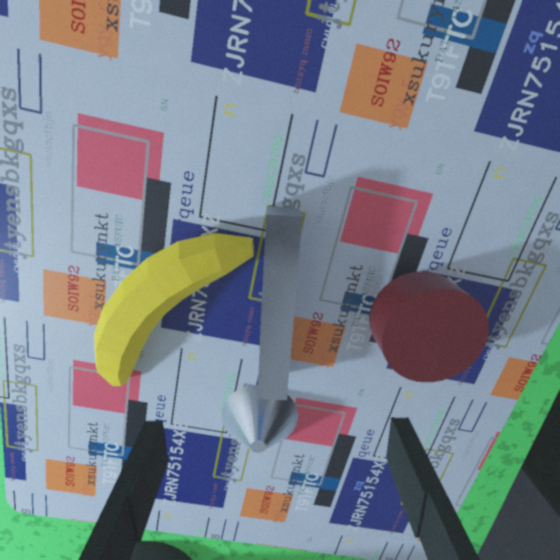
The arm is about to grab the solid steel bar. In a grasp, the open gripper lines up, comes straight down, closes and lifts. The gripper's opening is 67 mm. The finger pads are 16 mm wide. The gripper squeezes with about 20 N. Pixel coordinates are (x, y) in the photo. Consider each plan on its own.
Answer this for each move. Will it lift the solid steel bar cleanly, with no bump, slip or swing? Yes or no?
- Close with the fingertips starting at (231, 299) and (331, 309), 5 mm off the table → Yes
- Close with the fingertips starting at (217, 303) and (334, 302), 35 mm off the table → No
